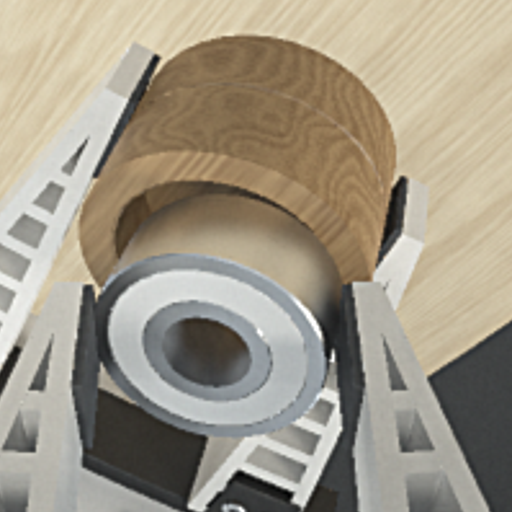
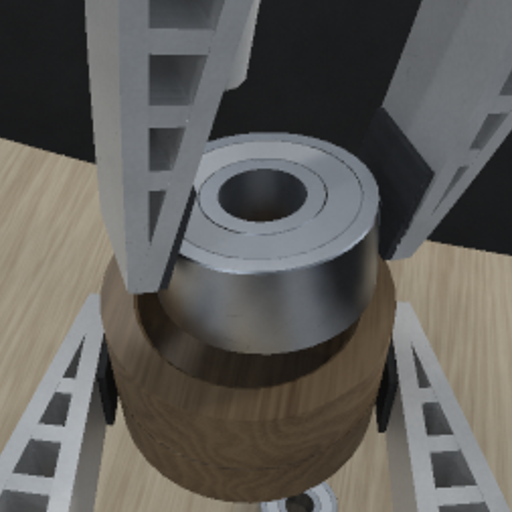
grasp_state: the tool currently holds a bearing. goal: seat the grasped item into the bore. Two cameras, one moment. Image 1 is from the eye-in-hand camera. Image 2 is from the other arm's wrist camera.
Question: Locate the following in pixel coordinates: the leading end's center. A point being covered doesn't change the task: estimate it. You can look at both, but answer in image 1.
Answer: (232, 288)

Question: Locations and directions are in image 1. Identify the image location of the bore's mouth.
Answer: (219, 268)

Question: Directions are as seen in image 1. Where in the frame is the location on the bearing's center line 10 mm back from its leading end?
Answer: (216, 327)

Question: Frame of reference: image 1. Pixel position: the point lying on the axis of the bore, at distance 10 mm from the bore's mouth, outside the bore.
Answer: (202, 313)

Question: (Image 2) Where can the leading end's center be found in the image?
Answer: (266, 273)

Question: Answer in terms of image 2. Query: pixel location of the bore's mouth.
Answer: (248, 291)

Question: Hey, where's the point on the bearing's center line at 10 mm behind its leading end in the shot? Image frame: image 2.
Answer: (263, 225)

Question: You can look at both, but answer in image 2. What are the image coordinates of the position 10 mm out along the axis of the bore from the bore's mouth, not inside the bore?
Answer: (248, 252)

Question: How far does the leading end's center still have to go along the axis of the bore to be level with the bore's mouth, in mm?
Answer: 3.7 mm

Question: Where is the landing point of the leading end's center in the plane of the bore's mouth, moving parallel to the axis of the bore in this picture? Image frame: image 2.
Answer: (265, 287)

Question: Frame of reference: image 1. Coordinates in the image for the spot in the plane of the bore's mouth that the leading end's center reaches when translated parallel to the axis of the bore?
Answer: (238, 272)

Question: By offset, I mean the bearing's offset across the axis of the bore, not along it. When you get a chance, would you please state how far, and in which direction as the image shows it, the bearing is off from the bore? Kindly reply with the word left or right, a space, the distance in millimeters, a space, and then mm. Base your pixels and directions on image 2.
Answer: right 2.8 mm

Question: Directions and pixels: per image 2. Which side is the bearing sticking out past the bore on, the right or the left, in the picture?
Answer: right

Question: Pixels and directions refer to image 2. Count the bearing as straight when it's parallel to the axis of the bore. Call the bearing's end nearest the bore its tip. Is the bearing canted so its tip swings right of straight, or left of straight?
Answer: Right

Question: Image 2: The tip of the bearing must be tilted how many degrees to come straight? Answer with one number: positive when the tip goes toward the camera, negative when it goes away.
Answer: -9.1°

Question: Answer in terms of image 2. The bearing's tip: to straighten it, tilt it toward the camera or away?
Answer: Away, by 9.1°.
